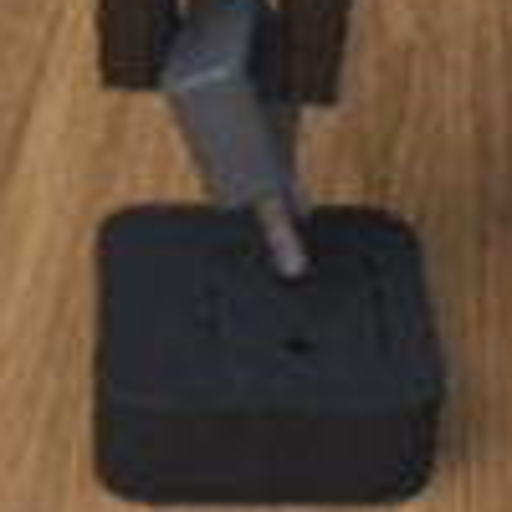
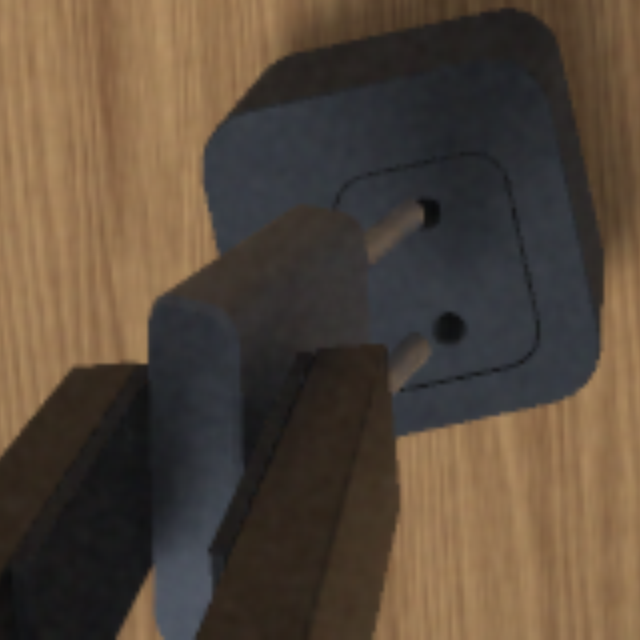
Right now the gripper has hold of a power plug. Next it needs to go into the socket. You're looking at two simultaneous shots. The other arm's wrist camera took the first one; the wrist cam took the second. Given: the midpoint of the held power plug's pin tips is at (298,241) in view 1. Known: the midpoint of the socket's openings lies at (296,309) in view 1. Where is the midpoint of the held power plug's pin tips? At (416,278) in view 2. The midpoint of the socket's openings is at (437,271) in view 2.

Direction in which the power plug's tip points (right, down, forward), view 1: [0.34, 0.82, 0.45]
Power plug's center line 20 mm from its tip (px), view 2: (324,362)
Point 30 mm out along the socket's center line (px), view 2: (392,421)
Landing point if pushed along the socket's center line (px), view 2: (430,237)
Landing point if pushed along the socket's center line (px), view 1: (294,289)

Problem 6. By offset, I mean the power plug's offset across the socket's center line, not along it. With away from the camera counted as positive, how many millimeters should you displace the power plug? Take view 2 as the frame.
4.9 mm

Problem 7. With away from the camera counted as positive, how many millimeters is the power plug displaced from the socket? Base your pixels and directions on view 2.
-4.9 mm

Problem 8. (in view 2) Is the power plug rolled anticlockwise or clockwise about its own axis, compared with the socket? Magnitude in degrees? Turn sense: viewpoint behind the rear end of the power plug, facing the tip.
8 deg clockwise

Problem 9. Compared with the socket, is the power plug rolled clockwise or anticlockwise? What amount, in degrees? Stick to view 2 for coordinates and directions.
8 deg clockwise

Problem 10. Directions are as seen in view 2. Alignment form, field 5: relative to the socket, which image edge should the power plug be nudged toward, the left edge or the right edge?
Right edge

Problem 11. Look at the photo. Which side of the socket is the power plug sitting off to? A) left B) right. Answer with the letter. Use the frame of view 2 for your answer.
A

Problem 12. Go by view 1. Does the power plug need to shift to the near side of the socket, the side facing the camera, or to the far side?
near

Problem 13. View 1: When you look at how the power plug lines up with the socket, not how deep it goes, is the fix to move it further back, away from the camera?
No
